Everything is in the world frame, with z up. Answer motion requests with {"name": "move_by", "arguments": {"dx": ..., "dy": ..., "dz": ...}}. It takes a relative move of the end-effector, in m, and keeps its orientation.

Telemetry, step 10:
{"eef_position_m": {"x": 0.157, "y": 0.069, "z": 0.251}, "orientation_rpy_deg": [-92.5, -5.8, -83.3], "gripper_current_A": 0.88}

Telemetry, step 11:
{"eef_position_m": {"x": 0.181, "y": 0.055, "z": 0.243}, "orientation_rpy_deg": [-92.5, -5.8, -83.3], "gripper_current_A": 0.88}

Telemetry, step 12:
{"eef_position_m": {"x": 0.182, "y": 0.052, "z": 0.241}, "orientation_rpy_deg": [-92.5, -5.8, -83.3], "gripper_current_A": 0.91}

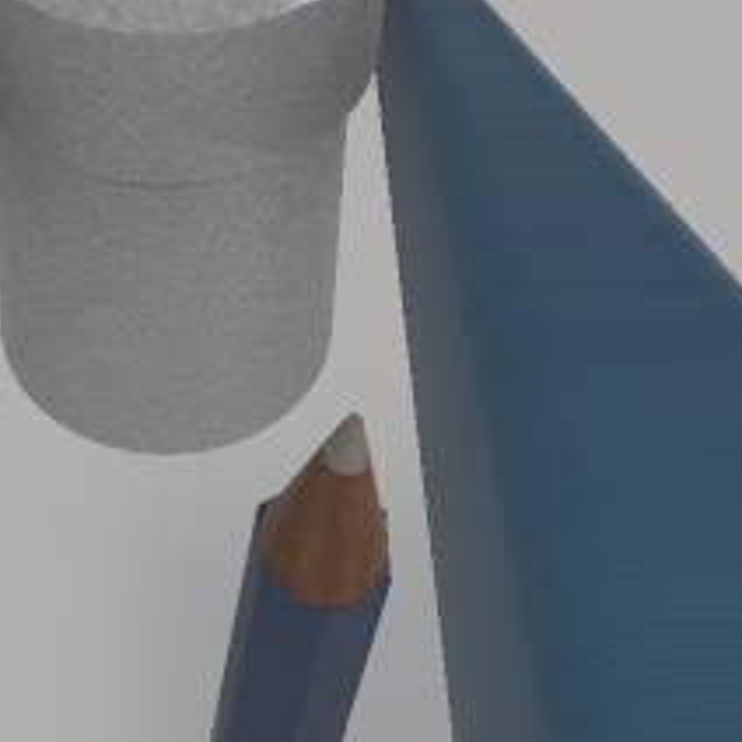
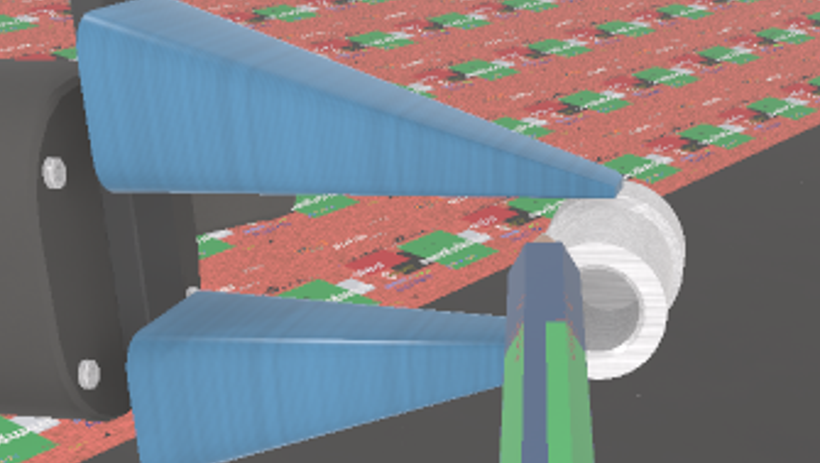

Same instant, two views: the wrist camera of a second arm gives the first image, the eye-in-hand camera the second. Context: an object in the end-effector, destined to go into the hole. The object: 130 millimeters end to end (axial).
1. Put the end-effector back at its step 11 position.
{"name": "move_by", "arguments": {"dx": -0.001, "dy": 0.003, "dz": 0.002}}

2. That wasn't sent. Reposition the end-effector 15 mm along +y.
{"name": "move_by", "arguments": {"dx": 0.000, "dy": 0.015, "dz": 0.000}}

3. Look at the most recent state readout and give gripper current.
0.91 A
